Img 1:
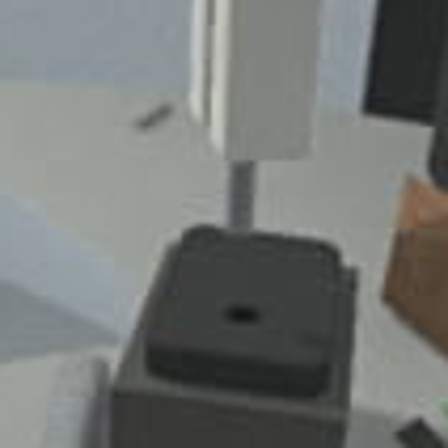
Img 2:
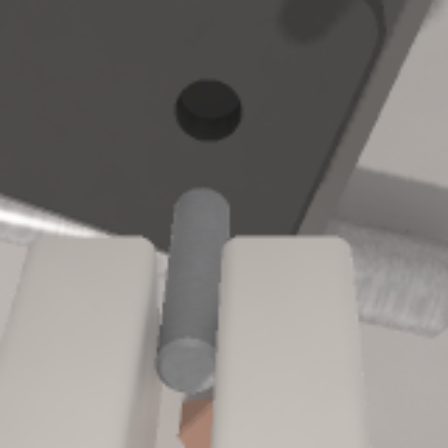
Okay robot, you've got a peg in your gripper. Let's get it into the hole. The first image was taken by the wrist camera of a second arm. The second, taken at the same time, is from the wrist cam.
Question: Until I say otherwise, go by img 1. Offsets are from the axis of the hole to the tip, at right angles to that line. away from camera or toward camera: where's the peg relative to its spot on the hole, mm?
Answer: toward camera, 1 mm

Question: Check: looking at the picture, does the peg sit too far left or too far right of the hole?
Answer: Too far left
